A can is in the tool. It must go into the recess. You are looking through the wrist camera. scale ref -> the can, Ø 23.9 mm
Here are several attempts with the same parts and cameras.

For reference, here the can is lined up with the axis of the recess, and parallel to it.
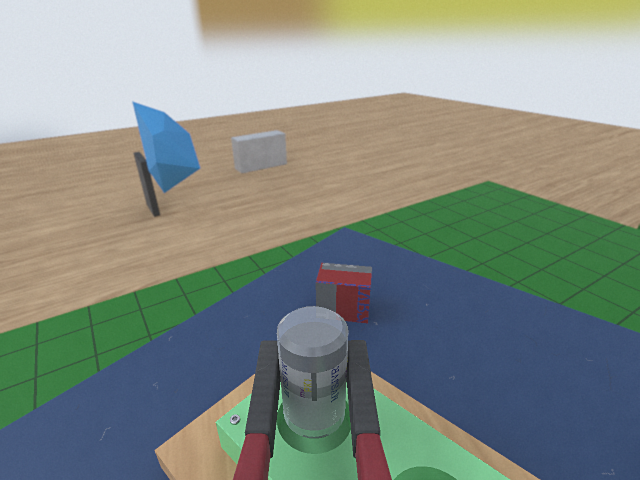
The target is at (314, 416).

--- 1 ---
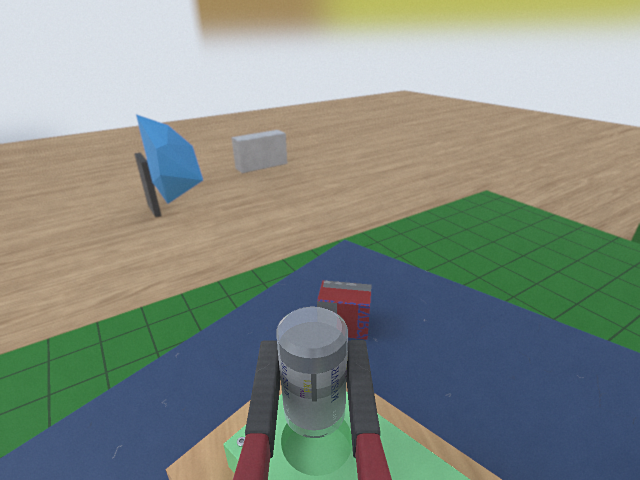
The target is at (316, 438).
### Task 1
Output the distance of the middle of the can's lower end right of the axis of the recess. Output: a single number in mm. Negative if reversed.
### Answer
-0.5

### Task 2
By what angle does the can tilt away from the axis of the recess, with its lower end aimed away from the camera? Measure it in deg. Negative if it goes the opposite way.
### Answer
0.4

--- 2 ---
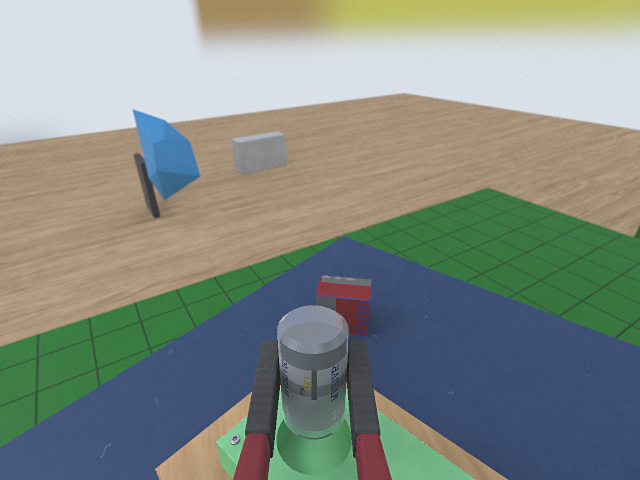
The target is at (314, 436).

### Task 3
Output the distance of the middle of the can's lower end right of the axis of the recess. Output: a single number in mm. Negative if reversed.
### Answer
0.1

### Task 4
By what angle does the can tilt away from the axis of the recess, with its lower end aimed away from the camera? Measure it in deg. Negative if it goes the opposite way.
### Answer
-2.0

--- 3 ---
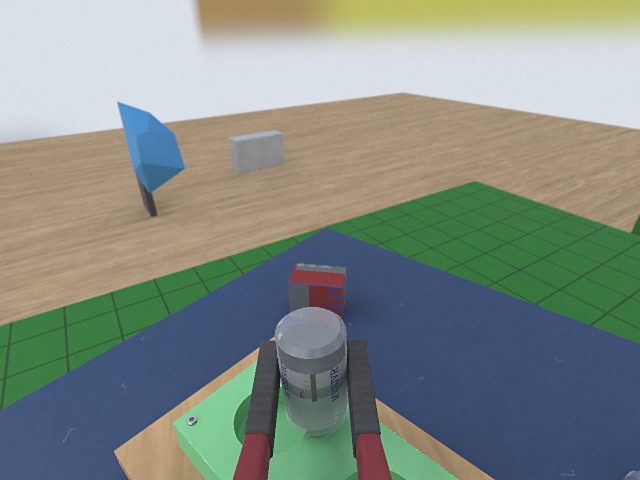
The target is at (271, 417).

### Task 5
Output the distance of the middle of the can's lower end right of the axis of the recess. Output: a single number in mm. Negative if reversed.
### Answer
17.7

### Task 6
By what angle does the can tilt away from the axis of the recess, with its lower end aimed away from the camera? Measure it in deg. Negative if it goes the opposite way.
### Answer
1.0

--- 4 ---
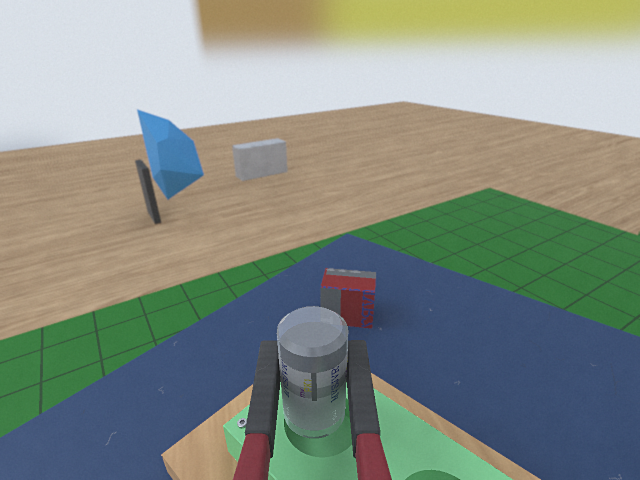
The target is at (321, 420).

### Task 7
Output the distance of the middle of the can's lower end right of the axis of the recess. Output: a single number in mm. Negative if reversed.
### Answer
-2.8

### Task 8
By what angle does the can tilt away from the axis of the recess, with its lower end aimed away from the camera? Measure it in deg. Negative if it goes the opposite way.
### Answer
1.2

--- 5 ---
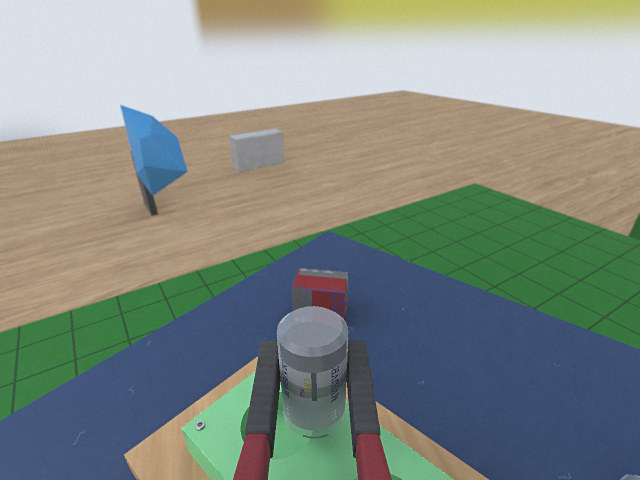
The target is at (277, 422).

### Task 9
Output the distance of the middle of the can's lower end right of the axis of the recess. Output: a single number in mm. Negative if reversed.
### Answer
14.8

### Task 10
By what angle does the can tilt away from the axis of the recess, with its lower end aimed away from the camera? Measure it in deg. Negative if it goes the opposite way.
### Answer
-0.3

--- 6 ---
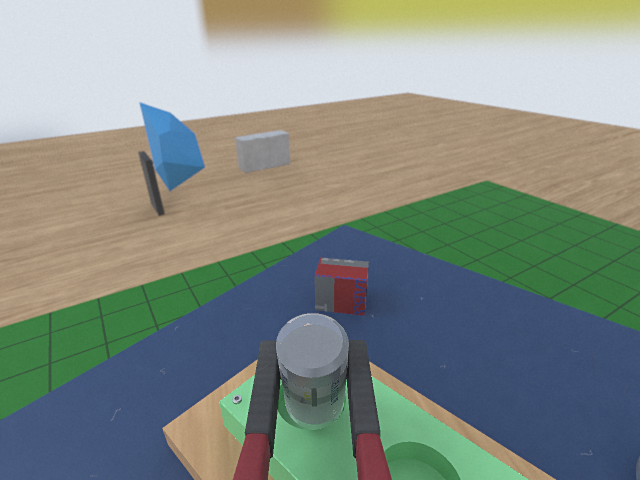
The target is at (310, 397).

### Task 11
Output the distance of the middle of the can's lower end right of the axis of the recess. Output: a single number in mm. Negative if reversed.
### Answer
1.6

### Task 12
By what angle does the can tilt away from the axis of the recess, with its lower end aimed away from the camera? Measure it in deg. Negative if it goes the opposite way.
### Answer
13.8

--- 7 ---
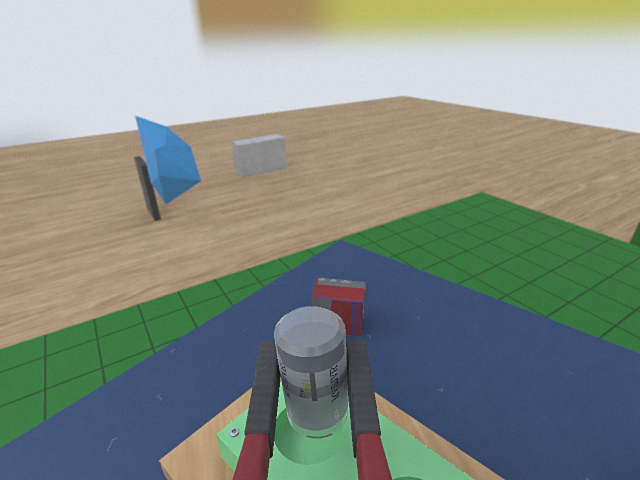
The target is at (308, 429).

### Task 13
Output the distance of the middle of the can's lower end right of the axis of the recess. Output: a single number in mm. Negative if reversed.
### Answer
4.1

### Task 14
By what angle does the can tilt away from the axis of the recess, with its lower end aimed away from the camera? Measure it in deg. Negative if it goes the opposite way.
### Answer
0.2
